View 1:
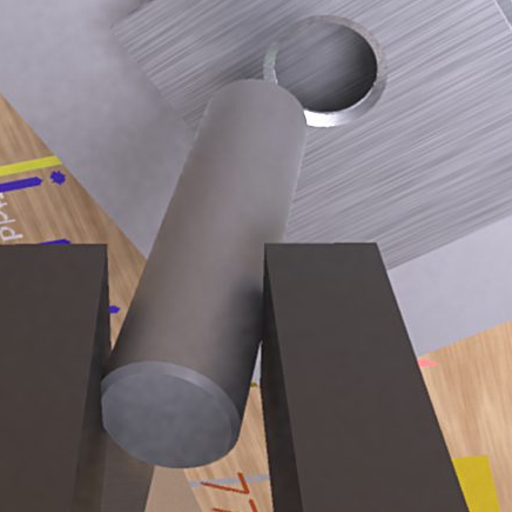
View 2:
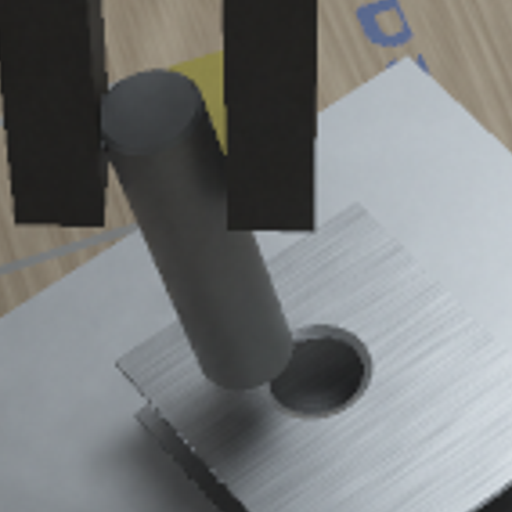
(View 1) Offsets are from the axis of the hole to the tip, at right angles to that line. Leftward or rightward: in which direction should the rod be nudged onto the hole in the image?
Rightward
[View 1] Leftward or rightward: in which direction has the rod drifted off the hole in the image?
Leftward
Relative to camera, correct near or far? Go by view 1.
Near
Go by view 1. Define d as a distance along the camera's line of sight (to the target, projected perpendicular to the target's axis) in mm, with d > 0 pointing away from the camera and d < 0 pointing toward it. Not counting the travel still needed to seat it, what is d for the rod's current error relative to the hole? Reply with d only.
4.0
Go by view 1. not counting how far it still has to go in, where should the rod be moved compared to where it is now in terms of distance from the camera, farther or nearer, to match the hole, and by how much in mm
nearer, 4.0 mm
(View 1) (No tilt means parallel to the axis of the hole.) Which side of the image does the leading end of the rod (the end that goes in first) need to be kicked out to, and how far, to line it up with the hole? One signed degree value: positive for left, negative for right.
3.2°
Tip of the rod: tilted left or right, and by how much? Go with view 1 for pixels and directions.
Right by 3.2°
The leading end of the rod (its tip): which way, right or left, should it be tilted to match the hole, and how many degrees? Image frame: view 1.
Left, 3.2°
